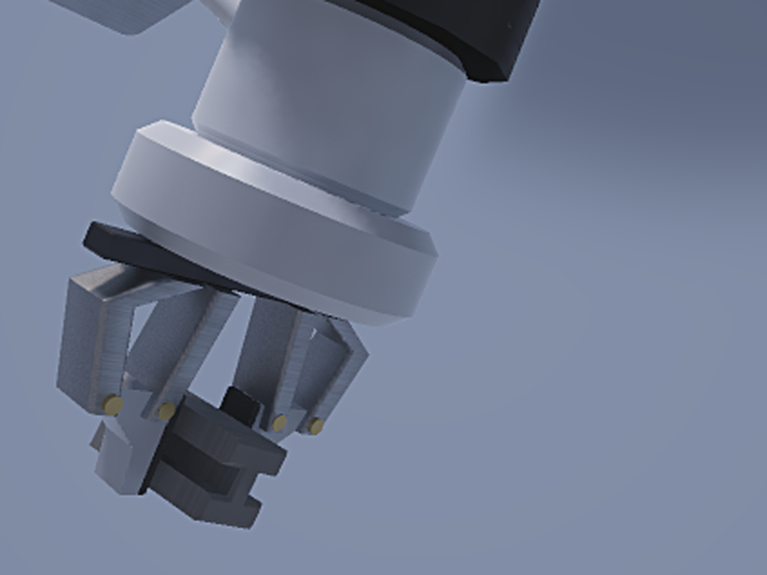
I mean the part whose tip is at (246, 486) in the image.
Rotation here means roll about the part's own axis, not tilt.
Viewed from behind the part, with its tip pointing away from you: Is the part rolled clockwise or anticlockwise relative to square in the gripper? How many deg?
anticlockwise, 8 deg
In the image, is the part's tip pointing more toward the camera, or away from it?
toward
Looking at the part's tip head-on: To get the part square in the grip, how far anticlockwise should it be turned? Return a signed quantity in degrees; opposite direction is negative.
8
